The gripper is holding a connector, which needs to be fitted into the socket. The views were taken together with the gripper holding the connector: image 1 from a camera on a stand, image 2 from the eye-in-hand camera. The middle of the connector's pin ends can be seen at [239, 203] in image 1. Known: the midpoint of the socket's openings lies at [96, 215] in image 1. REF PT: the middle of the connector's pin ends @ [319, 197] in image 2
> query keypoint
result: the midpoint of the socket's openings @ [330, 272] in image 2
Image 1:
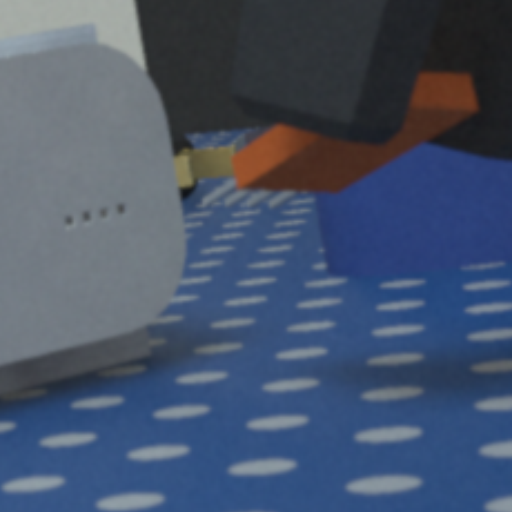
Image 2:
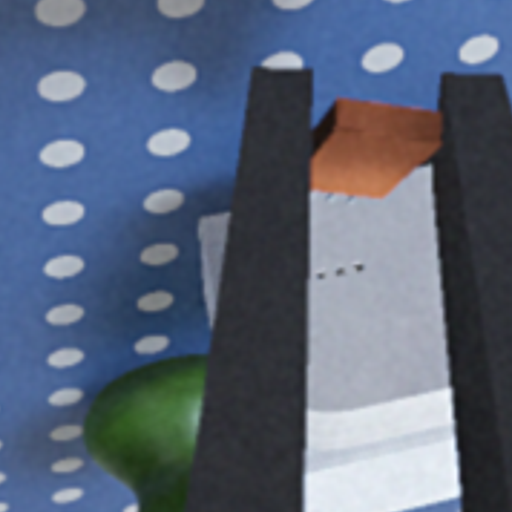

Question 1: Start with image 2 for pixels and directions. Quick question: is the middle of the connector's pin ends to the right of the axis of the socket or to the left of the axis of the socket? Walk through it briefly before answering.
Tip at [319, 197], socket at [330, 272]
Gap along the axis ≈ 18.7 mm
Pushed straight in, it lands at [315, 276]
Its miss has a component of 14.9 px to the left
Scale that way ≈ 7.59 px/mm
Offset = 14.9 / 7.59 = 2.0 mm
Final answer: Left
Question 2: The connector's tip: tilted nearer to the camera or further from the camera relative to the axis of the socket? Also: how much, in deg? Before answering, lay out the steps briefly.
Tip at [319, 197]
20 mm back along its center line: [365, 147]
If it were straight, that would be at [325, 94]
The difference has a component of 42.6 px nearer to the camera
At about 7.42 px/mm, that's 42.6 / 7.42 = 5.7 mm
Its rear end leans asin(5.7 / 20) = 17° that way, so its tip points further from the camera
Final answer: Further, 17 degrees
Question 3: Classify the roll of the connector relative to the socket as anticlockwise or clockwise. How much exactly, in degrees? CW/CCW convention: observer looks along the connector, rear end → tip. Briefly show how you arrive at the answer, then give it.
Across its tip, its midline runs from [285, 193] to [353, 201]
Matched to the socket, that would run from [286, 201] to [352, 193]
So it's rolled about 14° clockwise
Final answer: Clockwise, 14 degrees
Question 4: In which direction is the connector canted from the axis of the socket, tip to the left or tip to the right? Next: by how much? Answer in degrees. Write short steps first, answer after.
Tip at [319, 197]
20 mm back along its center line: [365, 147]
If it were straight, that would be at [325, 94]
The difference has a component of 42.8 px to the right
At about 9.29 px/mm, that's 42.8 / 9.29 = 4.6 mm
Its rear end leans asin(4.6 / 20) = 13° that way, so its tip points to the left
Final answer: Left, 13 degrees
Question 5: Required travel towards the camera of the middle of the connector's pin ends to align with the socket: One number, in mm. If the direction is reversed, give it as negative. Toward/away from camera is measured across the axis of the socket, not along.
-0.7
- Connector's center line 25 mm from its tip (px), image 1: [390, 108]
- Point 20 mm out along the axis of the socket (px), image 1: [234, 207]
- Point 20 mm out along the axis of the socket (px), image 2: [336, 187]
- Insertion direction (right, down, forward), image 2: [-0.09, 0.65, 0.75]
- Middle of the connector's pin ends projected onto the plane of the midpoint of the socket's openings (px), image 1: [110, 211]
